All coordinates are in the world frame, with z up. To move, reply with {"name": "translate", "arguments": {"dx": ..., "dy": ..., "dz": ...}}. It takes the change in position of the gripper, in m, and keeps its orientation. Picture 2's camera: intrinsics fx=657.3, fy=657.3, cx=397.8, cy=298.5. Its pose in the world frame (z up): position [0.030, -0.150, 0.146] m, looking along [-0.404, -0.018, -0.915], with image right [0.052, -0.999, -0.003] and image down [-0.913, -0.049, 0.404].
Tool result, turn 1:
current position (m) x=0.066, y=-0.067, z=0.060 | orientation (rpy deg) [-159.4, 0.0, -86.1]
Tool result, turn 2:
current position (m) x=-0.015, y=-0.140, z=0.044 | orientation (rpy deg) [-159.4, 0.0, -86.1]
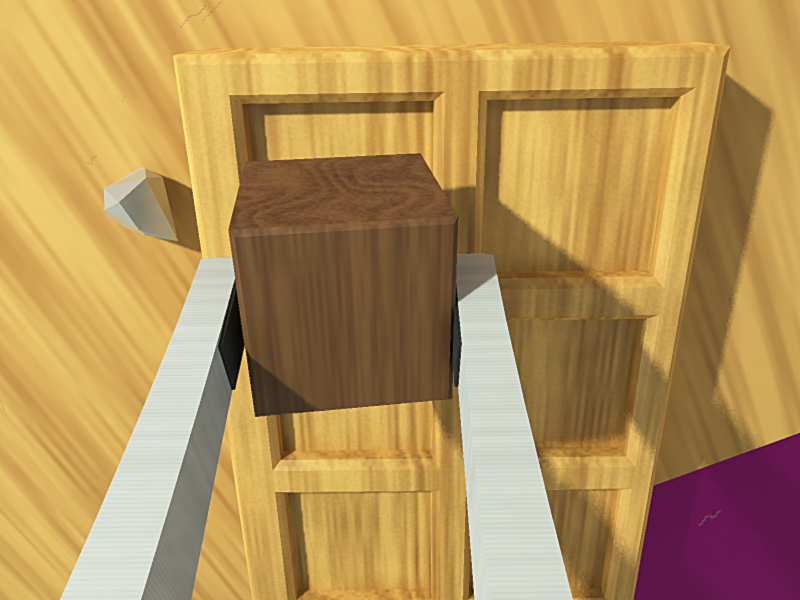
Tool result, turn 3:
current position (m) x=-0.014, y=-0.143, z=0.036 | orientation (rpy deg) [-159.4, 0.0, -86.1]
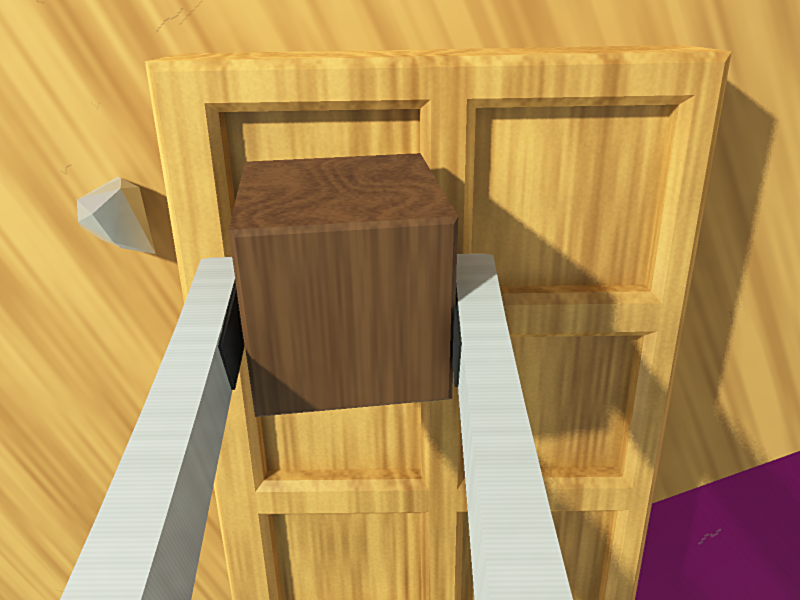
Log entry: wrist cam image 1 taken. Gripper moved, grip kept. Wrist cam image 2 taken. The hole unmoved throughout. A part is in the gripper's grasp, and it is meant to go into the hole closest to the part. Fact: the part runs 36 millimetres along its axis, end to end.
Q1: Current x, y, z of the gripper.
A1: x=-0.014, y=-0.143, z=0.036
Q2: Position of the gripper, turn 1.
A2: x=0.066, y=-0.067, z=0.060
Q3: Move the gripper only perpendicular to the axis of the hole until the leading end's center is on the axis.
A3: {"name": "translate", "arguments": {"dx": 0.003, "dy": 0.003, "dz": 0.000}}
